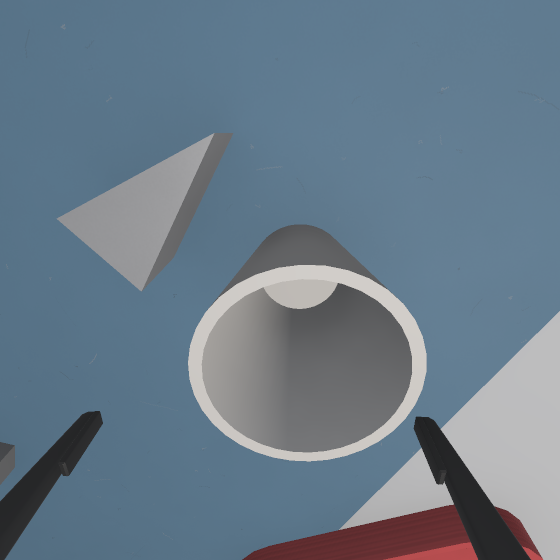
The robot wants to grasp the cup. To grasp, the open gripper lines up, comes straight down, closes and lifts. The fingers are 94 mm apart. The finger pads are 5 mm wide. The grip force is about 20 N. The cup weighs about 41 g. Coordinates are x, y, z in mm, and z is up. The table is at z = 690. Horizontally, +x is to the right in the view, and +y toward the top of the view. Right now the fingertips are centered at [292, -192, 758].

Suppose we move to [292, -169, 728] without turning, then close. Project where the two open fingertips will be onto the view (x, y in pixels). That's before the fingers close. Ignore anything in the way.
[133, 305] and [396, 307]

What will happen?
It's held firmly, and lifts cleanly.

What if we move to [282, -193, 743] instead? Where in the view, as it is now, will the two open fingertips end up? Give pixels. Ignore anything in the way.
[97, 385] and [369, 388]

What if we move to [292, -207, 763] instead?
[103, 466] and [412, 472]

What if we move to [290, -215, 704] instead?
[166, 368] and [366, 371]

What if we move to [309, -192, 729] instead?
[185, 360] and [436, 363]
